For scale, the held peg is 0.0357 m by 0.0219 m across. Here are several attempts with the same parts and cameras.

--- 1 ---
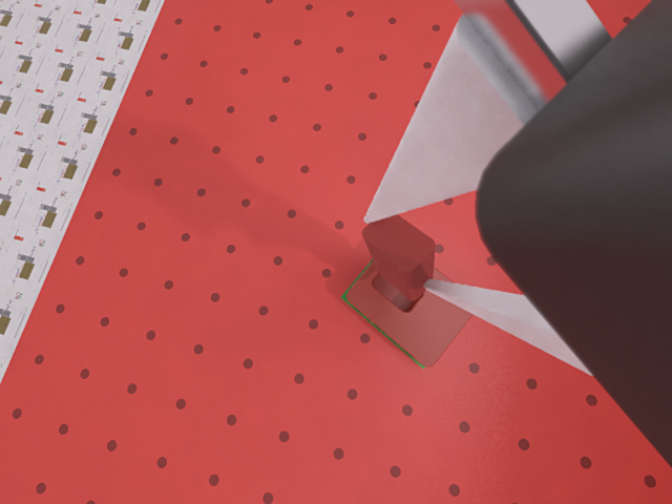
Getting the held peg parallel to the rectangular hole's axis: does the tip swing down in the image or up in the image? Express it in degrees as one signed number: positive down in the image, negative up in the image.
-14

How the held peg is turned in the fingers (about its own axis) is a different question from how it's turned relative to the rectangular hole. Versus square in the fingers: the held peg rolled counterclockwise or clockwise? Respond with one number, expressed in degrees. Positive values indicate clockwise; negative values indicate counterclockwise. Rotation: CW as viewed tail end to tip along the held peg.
0

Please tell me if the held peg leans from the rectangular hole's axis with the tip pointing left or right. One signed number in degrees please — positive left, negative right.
-15

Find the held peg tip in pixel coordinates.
[404, 274]

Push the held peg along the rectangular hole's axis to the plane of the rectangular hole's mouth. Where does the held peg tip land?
[396, 278]

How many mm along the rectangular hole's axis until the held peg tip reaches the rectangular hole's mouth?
Hard to tell from nearly end-on: about 12 to 36 mm. A side view would settle it.

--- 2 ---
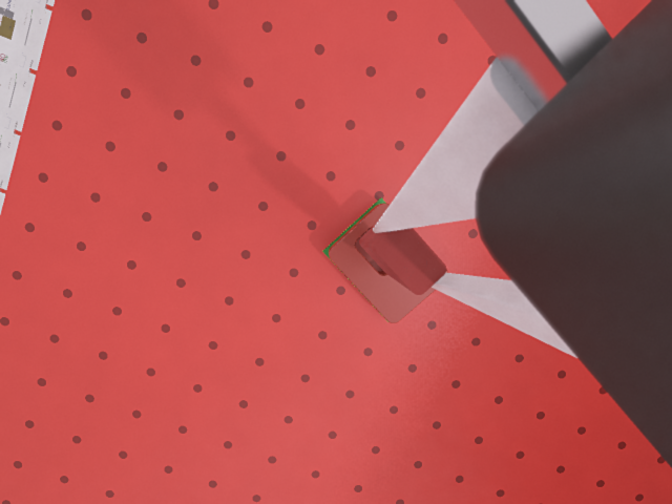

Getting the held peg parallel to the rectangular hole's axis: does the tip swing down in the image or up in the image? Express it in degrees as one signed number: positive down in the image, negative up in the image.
-1

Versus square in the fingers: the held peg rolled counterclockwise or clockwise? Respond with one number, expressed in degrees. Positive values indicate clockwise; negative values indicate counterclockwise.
0

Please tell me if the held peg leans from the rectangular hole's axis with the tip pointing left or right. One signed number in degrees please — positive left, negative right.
+2

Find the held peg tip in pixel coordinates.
[384, 249]

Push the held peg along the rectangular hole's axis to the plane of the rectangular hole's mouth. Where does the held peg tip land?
[376, 245]

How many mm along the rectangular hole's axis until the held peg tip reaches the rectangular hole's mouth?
Hard to tell from nearly end-on: about 13 to 37 mm. A side view would settle it.

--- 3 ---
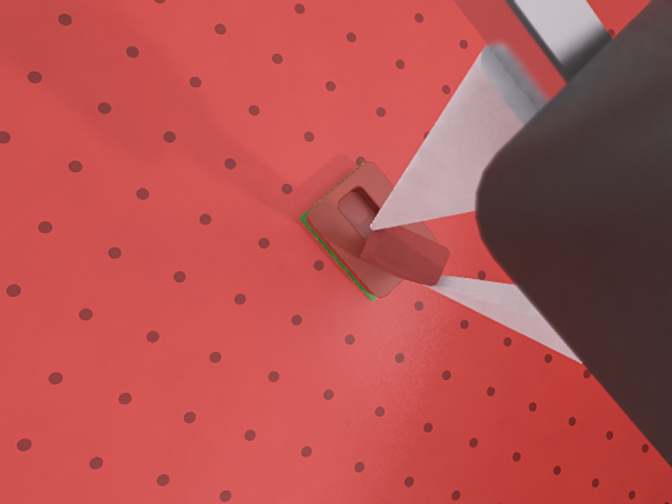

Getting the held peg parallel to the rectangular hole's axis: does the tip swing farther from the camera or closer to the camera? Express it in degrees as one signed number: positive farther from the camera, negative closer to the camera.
-9

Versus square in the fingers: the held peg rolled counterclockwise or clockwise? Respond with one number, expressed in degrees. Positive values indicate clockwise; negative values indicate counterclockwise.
-22

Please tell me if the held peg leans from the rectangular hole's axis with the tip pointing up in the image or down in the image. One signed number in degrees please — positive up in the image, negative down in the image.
-3

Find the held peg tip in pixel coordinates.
[387, 256]

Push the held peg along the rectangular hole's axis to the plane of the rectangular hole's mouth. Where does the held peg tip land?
[383, 256]

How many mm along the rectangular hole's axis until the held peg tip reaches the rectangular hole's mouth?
8.4 mm

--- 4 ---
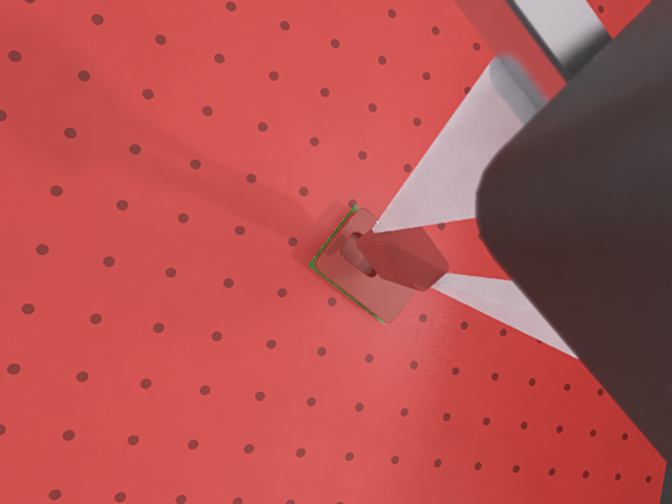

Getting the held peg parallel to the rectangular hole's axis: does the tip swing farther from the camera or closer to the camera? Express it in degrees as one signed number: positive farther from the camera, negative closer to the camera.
-2

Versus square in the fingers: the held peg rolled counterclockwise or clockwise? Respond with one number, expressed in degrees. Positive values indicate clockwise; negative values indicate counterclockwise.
+5

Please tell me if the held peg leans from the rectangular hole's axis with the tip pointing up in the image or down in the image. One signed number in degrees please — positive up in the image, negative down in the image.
0

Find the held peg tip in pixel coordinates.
[380, 252]

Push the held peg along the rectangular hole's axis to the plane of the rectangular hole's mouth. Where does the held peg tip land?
[364, 252]

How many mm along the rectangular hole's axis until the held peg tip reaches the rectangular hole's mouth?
Hard to tell at this size: about 20 to 45 mm. A closer look would help.

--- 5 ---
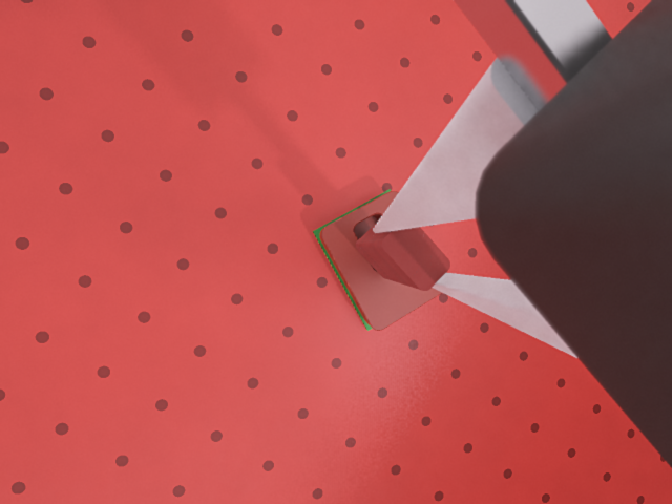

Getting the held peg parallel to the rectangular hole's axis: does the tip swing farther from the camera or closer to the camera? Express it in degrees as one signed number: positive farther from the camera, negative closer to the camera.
0

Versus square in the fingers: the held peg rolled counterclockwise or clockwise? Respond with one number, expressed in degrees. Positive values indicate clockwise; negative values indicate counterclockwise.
0

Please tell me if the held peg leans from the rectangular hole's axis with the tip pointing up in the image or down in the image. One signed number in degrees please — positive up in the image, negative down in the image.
0

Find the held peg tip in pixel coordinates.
[380, 252]

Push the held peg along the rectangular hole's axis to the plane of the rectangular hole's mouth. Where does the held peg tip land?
[379, 252]

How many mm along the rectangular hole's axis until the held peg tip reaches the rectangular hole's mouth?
2.3 mm

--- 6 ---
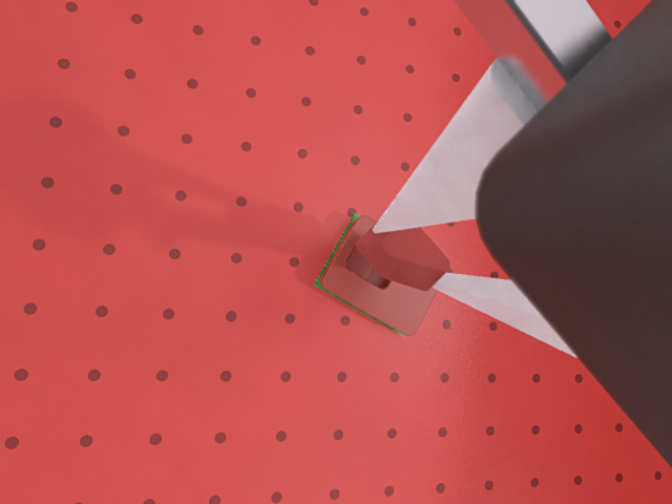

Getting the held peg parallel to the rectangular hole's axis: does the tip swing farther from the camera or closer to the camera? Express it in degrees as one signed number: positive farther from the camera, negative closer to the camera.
-1

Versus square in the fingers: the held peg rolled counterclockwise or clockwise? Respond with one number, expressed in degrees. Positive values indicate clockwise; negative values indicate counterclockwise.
0

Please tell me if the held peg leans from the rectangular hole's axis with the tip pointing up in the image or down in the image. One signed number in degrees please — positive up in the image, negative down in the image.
+4

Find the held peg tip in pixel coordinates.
[380, 252]

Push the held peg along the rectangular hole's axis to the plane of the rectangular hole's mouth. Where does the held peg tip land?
[372, 254]

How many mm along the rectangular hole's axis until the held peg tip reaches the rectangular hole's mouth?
Hard to tell at this size: about 2 to 25 mm. A closer look would help.

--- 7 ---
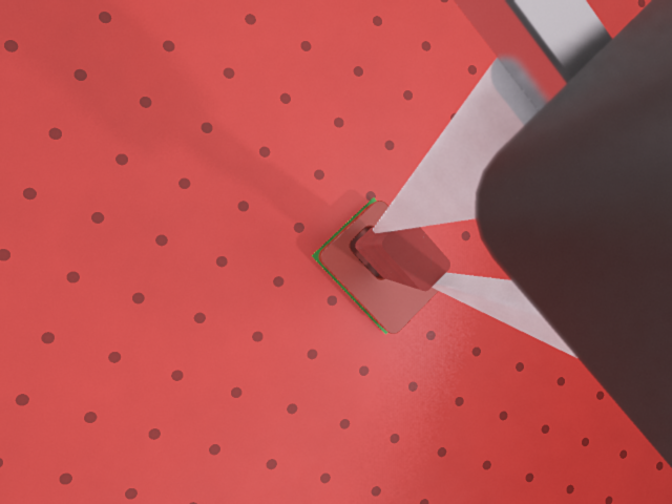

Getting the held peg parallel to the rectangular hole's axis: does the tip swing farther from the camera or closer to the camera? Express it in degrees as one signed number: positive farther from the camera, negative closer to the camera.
0

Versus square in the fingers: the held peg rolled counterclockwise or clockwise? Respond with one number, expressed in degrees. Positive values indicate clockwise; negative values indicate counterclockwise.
0

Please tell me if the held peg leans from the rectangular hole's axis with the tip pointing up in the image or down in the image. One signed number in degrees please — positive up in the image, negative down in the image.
0

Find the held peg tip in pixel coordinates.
[380, 252]

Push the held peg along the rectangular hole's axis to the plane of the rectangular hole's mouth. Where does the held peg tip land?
[375, 252]

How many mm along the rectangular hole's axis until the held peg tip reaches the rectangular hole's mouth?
Hard to tell at this size: about 0 to 17 mm. A closer look would help.

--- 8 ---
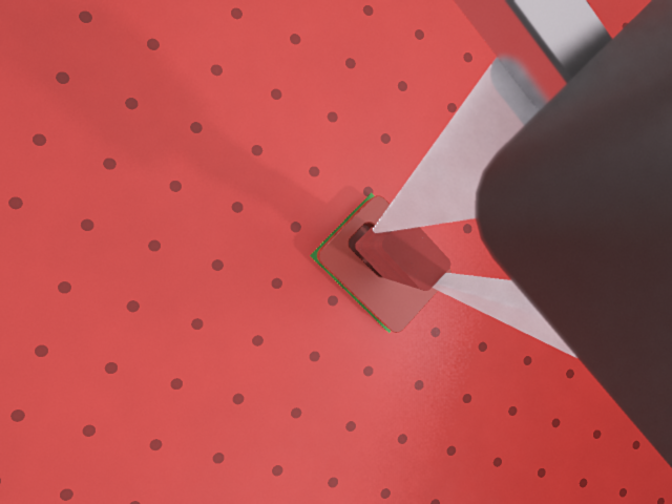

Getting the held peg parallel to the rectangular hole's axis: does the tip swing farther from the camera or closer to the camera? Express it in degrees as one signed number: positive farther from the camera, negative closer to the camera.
0

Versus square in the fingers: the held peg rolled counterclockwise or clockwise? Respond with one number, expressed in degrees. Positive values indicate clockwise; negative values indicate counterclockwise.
-1

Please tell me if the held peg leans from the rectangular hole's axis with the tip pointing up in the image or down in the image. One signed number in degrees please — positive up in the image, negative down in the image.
0

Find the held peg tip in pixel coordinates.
[380, 252]

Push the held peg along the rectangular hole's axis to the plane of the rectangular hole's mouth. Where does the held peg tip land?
[378, 252]

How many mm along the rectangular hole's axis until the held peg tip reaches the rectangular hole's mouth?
Hard to tell at this size: about 0 to 11 mm. A closer look would help.
